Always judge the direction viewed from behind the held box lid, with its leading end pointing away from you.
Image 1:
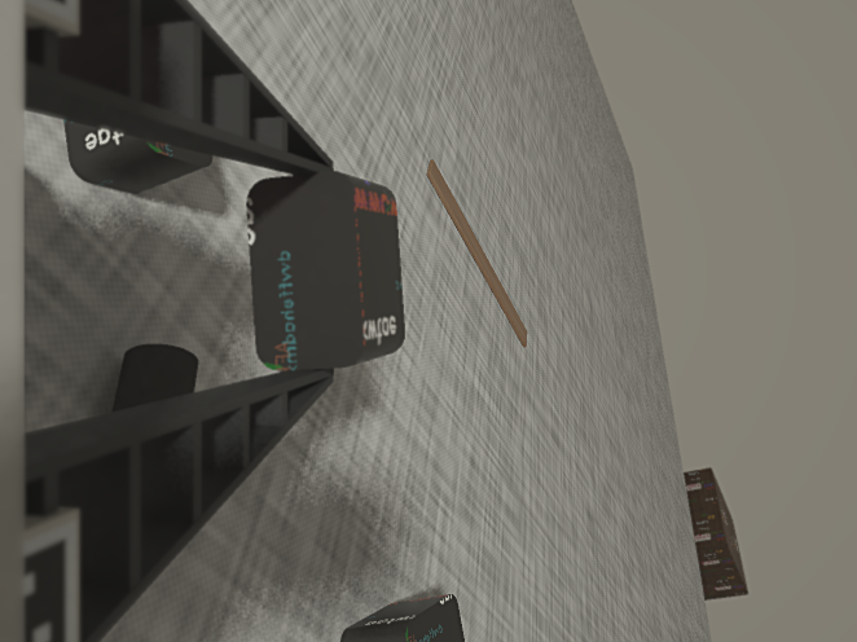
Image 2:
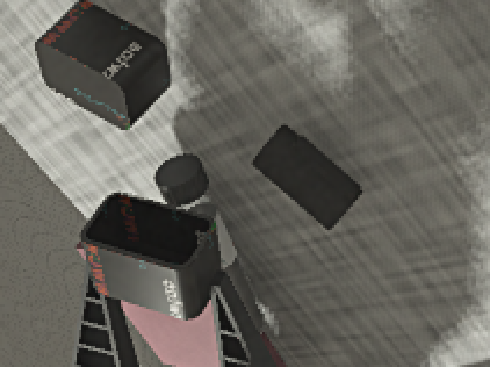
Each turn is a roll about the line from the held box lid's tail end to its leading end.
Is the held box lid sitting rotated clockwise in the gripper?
No

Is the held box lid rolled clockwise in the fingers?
No
